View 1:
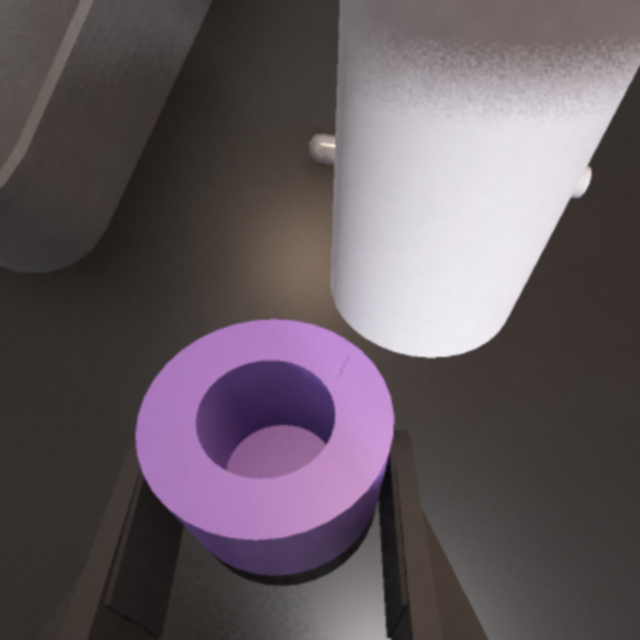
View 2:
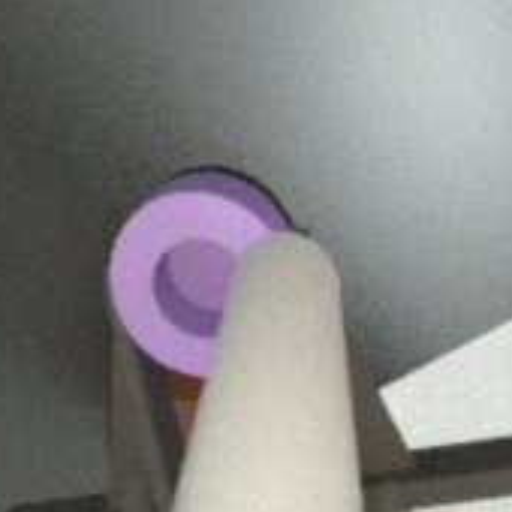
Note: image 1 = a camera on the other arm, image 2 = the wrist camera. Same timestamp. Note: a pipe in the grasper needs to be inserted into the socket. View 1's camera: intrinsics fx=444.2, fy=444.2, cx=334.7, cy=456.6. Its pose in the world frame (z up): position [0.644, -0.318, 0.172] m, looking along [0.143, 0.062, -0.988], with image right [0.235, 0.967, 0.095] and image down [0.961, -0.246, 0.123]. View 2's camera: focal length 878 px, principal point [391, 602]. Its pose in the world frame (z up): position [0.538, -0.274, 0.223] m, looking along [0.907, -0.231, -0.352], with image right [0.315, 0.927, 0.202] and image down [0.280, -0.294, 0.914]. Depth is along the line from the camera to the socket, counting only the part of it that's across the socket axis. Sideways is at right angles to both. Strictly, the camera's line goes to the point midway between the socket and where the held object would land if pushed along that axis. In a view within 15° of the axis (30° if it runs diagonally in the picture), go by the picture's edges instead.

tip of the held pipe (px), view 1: [420, 286]
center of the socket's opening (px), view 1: [266, 415]
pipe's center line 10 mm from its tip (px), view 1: [452, 165]
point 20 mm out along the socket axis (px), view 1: [229, 273]
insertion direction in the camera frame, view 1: [0.00, 0.45, 0.89]
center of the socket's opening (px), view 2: [202, 290]
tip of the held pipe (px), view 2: [285, 287]
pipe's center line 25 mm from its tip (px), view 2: [281, 345]
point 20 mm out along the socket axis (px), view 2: [184, 329]
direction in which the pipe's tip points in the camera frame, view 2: [-0.08, -0.58, 0.81]
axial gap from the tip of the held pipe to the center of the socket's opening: 16.3 mm
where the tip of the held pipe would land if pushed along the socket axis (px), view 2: [291, 258]
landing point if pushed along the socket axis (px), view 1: [397, 395]
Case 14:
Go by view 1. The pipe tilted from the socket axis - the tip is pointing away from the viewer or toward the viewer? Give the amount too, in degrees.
0°
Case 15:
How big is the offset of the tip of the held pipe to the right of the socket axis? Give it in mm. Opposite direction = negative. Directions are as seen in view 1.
+15.4
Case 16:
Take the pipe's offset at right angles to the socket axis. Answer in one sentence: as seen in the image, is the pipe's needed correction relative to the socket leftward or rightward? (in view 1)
Its needed correction is leftward.
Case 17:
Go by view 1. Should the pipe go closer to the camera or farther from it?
Closer
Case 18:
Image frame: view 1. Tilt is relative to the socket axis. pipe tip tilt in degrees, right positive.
-2
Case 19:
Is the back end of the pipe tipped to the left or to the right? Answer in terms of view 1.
right
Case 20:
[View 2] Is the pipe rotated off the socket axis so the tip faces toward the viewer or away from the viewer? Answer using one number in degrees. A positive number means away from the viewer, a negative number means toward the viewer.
+1
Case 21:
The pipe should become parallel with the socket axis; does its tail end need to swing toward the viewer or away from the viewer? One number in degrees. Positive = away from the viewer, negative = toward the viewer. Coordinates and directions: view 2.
+1
